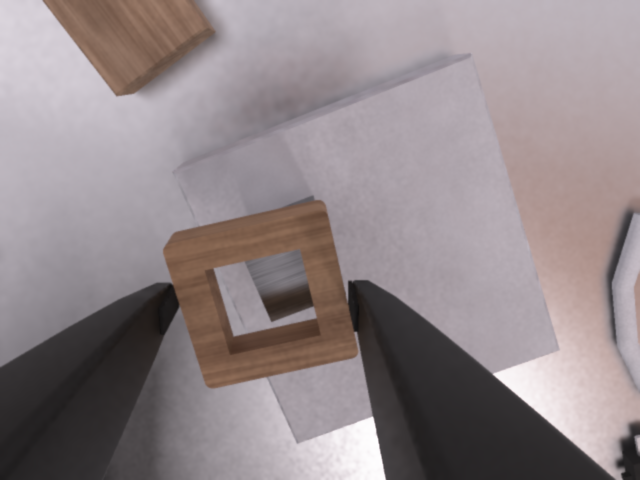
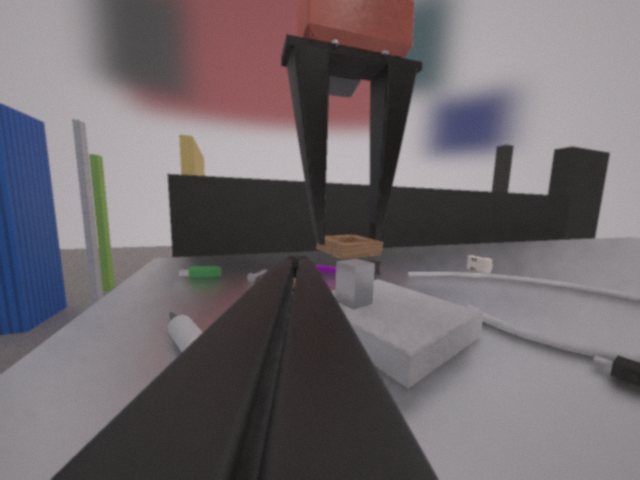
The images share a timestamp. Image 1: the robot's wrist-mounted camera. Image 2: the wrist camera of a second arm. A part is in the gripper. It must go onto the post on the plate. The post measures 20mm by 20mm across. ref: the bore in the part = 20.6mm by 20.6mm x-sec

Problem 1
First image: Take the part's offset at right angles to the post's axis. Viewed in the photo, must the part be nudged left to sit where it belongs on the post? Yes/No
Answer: No
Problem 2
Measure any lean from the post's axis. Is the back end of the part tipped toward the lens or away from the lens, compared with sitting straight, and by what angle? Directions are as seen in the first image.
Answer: Away from the lens, 2°
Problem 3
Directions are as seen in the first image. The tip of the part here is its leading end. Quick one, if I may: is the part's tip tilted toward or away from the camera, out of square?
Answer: Toward
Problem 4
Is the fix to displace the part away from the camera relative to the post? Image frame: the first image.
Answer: No
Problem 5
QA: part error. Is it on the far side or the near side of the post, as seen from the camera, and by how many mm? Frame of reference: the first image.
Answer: Far side, 1.0 mm
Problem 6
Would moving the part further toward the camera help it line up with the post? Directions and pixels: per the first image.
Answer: Yes
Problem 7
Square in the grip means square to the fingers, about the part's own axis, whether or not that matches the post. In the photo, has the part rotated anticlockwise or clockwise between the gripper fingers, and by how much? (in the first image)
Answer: It has rotated 12° anticlockwise between the fingers.
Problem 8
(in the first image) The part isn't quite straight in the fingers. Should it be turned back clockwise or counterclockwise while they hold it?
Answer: It should be turned back clockwise, 12 degrees.
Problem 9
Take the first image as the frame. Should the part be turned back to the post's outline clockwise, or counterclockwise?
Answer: counterclockwise
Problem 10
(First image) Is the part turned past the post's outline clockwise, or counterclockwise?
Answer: clockwise
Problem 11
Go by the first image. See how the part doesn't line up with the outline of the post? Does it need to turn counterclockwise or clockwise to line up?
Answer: counterclockwise
